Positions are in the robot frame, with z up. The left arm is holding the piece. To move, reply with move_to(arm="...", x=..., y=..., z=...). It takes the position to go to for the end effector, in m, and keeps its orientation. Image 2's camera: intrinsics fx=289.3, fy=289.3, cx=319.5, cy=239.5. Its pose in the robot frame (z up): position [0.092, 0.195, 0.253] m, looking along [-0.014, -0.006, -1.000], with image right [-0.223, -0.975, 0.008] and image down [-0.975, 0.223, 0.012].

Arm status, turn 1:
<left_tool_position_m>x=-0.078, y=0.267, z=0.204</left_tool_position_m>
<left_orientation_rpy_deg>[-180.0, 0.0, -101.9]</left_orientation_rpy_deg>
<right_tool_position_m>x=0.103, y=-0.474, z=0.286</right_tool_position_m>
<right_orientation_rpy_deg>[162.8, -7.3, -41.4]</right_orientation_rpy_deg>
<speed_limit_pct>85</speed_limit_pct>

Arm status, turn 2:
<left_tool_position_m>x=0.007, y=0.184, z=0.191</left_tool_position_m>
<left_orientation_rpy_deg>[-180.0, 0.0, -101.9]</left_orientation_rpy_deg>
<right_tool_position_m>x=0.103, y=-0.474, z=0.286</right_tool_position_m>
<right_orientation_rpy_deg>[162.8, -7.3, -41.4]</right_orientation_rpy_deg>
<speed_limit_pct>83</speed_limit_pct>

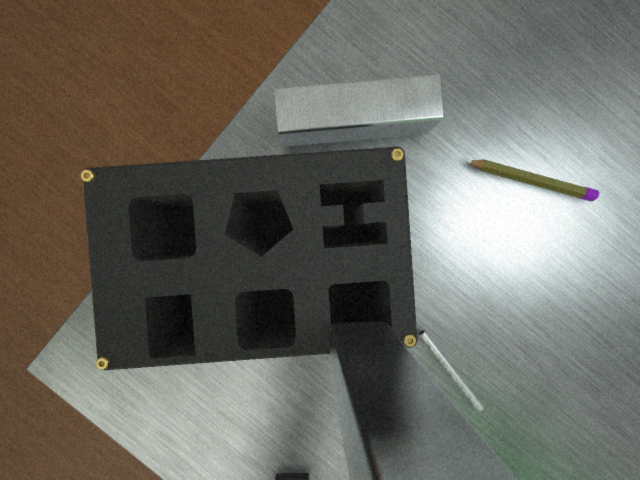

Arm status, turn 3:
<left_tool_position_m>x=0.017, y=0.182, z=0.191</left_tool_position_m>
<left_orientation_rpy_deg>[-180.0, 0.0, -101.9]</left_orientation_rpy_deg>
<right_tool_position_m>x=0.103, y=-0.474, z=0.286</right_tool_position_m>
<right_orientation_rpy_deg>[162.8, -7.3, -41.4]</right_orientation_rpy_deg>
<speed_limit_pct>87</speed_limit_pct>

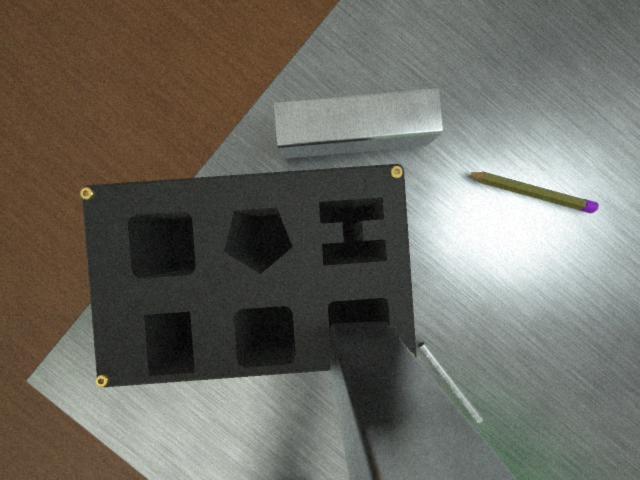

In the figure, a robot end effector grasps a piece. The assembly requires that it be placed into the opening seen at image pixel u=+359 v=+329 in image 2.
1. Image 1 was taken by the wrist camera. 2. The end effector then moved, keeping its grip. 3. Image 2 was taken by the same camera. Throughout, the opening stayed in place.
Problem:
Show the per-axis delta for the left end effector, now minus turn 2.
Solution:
x=0.010, y=-0.002, z=0.000
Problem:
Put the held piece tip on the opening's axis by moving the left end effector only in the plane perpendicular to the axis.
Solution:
move_to(arm="left", x=0.028, y=0.179, z=0.191)
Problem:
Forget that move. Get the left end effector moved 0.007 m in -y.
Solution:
move_to(arm="left", x=0.017, y=0.175, z=0.191)
